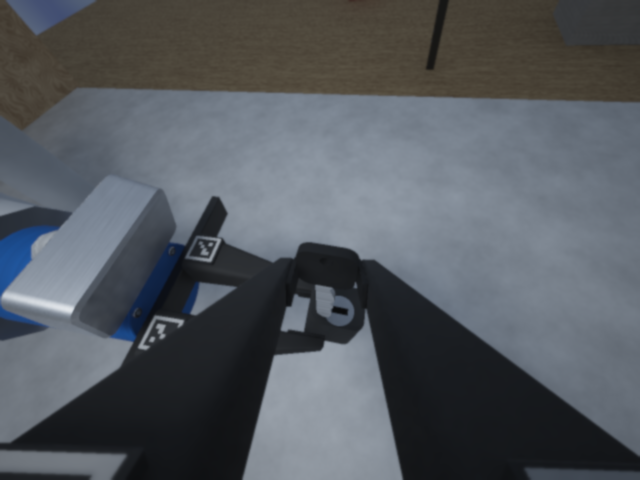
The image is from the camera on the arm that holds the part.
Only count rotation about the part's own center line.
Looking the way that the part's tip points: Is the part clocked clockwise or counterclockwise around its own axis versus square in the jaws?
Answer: Clockwise

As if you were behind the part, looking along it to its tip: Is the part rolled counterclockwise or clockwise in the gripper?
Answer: Clockwise
